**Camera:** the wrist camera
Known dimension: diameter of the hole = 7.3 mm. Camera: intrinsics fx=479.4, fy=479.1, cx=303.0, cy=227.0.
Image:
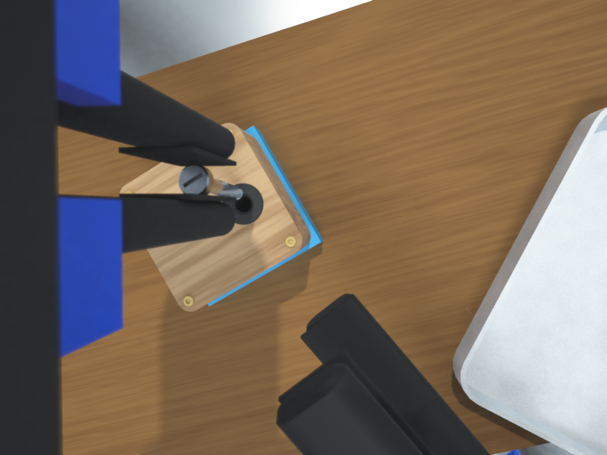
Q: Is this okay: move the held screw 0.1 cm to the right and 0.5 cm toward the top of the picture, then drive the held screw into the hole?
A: No. That move goes the wrong way. Swing the held screw's rear end 5.0 degrees to the right and 3.9 degrees toward the bottom of the picture, pivoting on its leading end. Move the held screw 0.1 cm to the right and 0.5 cm toward the bottom of the picture. Then slide it straight in.
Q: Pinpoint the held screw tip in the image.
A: [236, 193]
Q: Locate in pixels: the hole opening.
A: [242, 204]
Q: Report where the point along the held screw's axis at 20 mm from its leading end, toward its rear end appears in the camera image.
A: [219, 188]
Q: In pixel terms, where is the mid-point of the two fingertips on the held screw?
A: [208, 181]
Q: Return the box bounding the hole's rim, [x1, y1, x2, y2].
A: [234, 195, 250, 212]
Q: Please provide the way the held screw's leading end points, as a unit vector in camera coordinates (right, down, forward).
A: [0.20, 0.03, 0.98]
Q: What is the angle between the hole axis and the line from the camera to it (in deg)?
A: 13.7
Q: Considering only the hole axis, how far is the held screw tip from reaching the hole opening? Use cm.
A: Can't tell exactly when looking along the axis: about 0 to 1.6 cm. A side view would settle it.
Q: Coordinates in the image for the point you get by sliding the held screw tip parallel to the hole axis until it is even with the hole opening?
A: [240, 193]
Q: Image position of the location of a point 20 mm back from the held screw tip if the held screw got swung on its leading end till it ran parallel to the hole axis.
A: [223, 191]
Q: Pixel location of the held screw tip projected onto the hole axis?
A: [239, 203]
